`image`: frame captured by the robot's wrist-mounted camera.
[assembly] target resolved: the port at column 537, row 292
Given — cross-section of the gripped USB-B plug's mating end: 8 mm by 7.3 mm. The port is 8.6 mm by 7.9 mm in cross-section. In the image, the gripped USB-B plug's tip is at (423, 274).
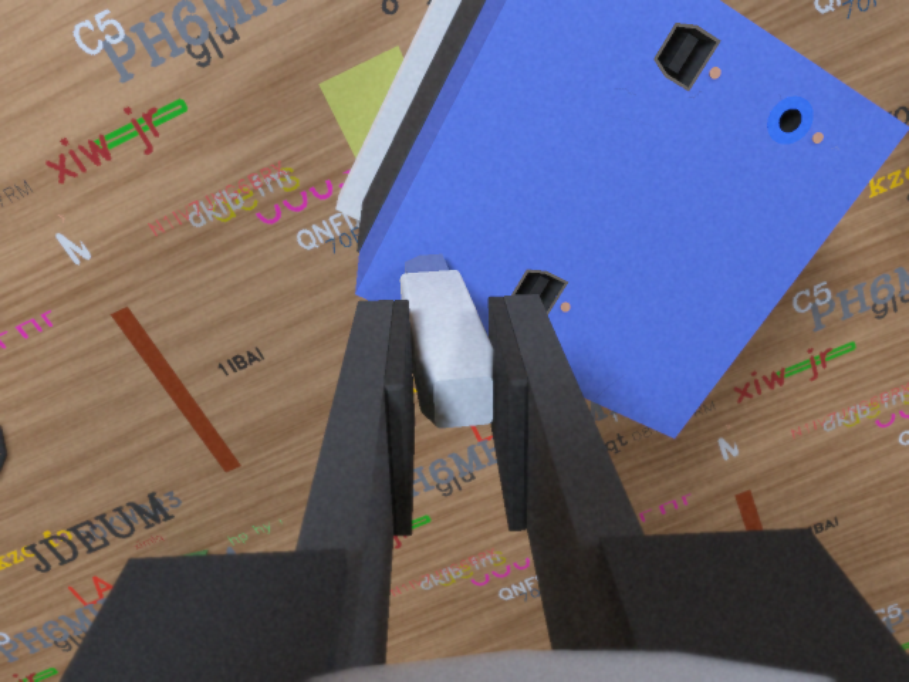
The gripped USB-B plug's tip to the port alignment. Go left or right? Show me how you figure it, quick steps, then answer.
Tip at (423, 274), port at (537, 292)
Gap along the axis ≈ 2.0 mm
Pushed straight in, it lands at (423, 270)
Its miss has a component of 101.9 px left
Scale that way ≈ 5.06 px/mm
Offset = 101.9 / 5.06 = 20.1 mm
=> right
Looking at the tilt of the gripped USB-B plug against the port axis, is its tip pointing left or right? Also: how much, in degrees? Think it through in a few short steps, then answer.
Tip at (423, 274)
50 mm back along its center line: (463, 401)
If it were straight, that would be at (440, 409)
The difference has a component of 23.5 px right
At about 7.52 px/mm, that's 23.5 / 7.52 = 3.1 mm
Its rear end leans asin(3.1 / 50) = 4° that way, so its tip points left
=> 4° left
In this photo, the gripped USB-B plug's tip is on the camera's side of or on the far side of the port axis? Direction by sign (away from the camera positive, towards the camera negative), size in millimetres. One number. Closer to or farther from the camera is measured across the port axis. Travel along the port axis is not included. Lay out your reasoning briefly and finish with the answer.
Tip at (423, 274), port at (537, 292)
Gap along the axis ≈ 2.0 mm
Pushed straight in, it lands at (423, 270)
Its miss has a component of 55.3 px towards the camera
Scale that way ≈ 4.67 px/mm
Offset = 55.3 / 4.67 = 11.8 mm
=> -11.8
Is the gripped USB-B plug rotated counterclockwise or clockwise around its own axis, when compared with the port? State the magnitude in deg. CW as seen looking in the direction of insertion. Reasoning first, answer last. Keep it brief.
Across its tip, its midline runs from (405, 275) to (442, 273)
Matched to the port, that would run from (407, 266) to (440, 281)
So it's rolled about 30° counterclockwise
=> 30° counterclockwise
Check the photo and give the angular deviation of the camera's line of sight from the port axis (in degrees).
25
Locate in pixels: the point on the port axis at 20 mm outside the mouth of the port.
(557, 335)
